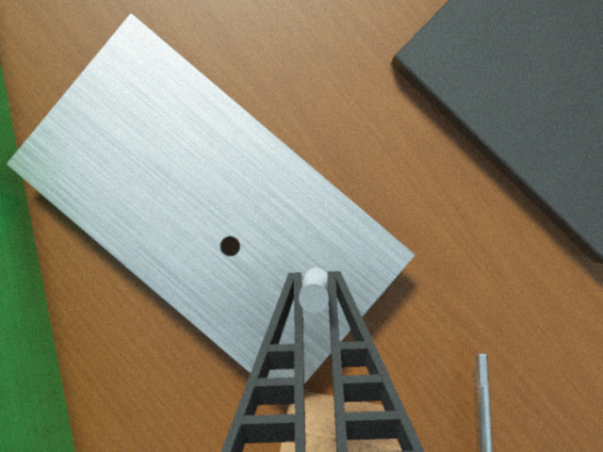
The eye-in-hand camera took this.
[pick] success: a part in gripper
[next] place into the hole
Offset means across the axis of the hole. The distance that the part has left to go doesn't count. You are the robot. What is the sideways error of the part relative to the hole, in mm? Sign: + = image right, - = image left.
+28 mm
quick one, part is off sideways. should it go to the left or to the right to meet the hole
to the left
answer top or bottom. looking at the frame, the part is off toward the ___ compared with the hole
bottom
